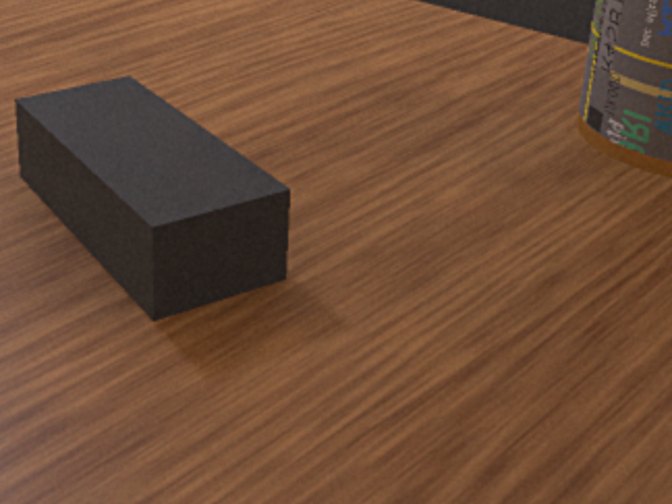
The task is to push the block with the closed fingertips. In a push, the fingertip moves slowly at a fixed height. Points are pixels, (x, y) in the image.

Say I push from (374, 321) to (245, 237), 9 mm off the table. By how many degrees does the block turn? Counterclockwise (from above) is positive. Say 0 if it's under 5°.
0
